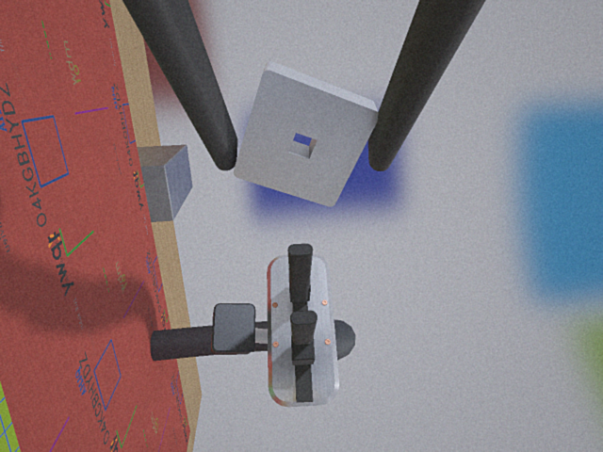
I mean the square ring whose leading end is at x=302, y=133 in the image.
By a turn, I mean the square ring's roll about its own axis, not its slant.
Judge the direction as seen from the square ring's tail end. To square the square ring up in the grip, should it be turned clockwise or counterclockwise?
Counterclockwise
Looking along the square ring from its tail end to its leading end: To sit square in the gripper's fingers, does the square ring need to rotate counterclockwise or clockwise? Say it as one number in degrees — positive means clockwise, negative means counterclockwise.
-20.2
